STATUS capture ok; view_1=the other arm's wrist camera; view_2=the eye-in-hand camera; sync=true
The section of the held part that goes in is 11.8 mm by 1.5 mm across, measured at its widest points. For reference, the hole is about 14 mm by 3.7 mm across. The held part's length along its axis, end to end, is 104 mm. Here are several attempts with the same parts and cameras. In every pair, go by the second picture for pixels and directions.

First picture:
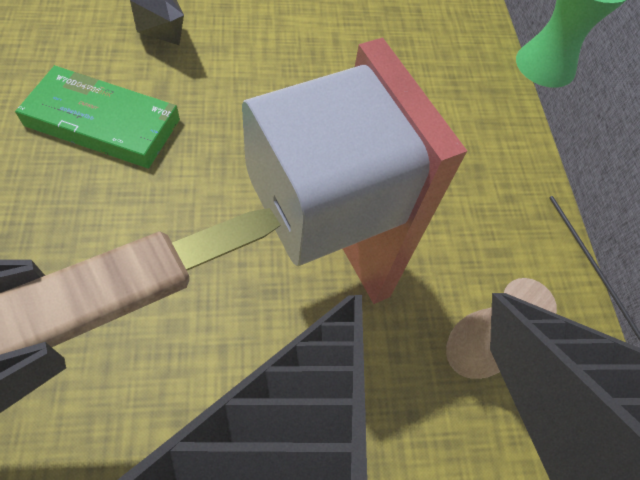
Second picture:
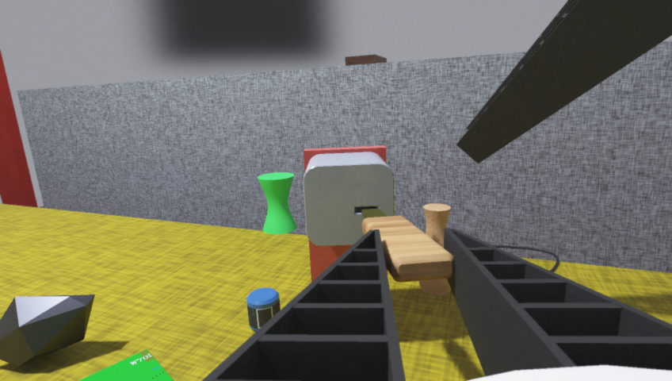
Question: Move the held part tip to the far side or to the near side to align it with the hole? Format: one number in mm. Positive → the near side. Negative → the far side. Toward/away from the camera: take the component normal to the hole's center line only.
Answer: -0.8
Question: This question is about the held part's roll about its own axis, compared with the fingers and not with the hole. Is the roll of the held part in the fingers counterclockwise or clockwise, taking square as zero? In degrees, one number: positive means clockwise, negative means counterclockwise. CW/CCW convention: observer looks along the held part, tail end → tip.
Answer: -1
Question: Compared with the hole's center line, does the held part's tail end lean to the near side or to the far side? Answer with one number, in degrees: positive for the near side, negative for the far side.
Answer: +3
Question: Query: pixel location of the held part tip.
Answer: [369, 209]

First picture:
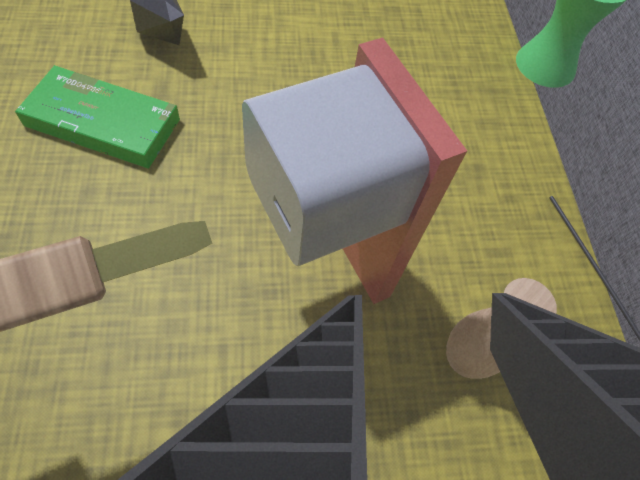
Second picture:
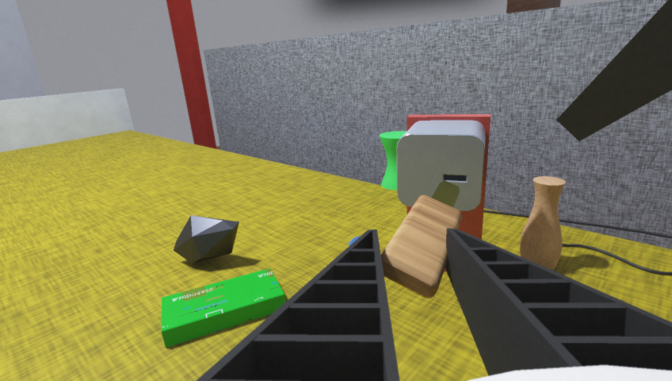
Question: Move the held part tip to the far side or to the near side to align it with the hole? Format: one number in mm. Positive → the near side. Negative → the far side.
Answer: -5.8
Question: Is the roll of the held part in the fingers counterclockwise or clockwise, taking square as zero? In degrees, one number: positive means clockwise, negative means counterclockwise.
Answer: +20
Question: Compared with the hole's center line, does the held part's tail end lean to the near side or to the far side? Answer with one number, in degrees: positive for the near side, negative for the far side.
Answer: -1
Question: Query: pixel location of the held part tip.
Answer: [451, 183]

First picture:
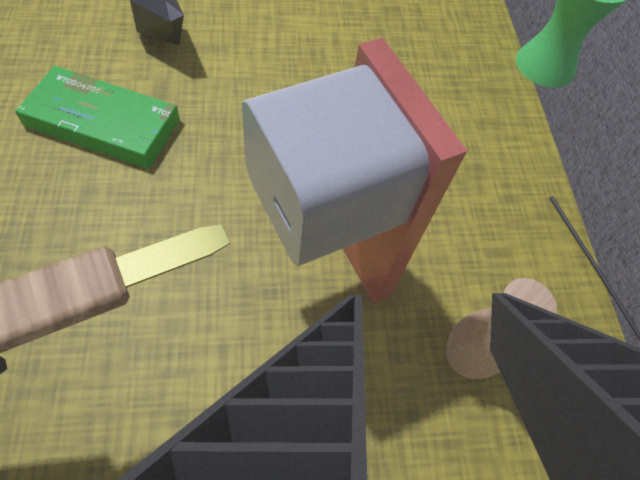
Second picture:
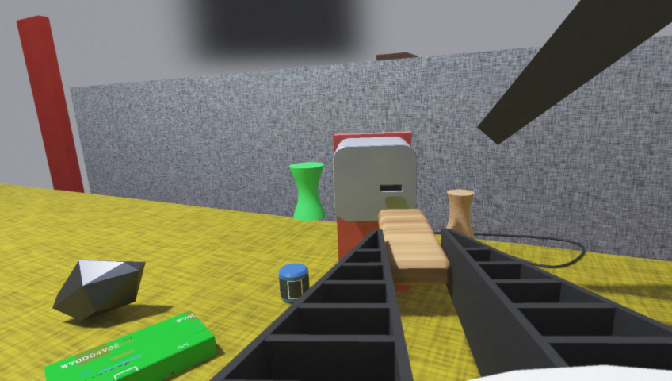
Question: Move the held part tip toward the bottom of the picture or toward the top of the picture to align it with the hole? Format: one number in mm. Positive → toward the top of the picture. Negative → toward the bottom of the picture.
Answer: 0.0
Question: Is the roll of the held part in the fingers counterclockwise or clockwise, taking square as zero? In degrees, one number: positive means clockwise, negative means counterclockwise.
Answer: 0
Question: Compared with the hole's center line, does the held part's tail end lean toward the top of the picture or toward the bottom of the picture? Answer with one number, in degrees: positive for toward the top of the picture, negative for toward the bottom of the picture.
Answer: 0
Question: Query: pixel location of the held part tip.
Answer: [393, 196]
